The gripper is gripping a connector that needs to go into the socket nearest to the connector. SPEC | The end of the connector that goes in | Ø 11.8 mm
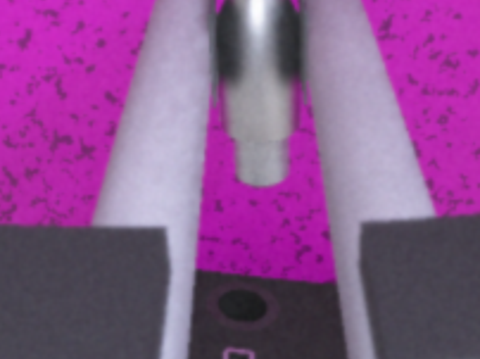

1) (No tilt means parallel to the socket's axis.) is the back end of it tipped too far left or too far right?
left
